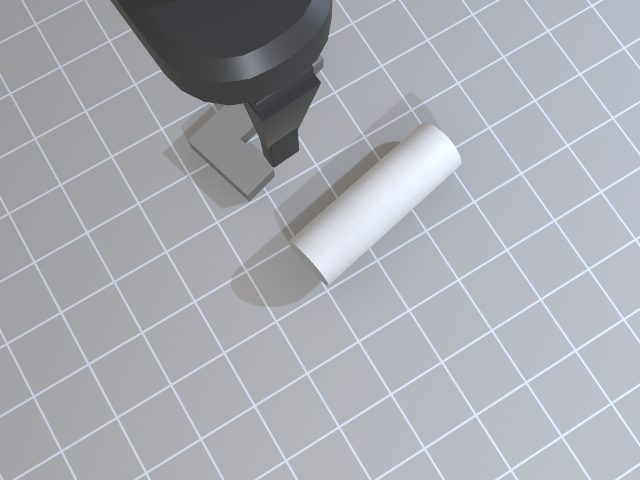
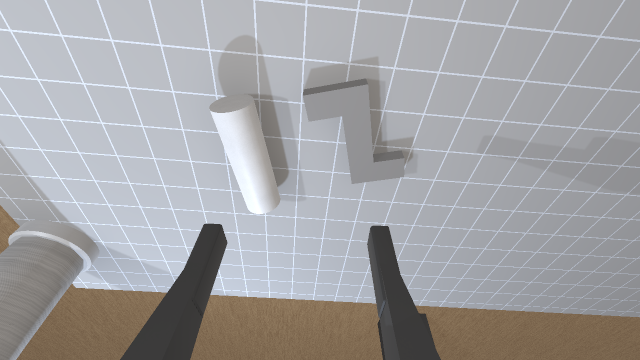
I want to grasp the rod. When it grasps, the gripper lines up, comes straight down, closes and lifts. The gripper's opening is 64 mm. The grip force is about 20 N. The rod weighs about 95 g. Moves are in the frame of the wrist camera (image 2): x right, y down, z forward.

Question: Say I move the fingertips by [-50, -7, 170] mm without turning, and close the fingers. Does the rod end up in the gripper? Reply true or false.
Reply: true

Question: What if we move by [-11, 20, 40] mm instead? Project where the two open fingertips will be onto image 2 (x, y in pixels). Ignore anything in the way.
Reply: [230, 254] and [338, 255]

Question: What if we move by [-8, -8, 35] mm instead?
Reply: [233, 208] and [344, 209]

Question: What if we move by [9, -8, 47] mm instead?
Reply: [265, 205] and [369, 206]

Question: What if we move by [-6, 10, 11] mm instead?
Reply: [219, 250] and [351, 252]

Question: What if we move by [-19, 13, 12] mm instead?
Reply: [195, 255] and [326, 256]

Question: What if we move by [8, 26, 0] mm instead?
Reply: [242, 292] and [385, 293]

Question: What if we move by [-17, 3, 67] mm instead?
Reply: [234, 219] and [327, 220]
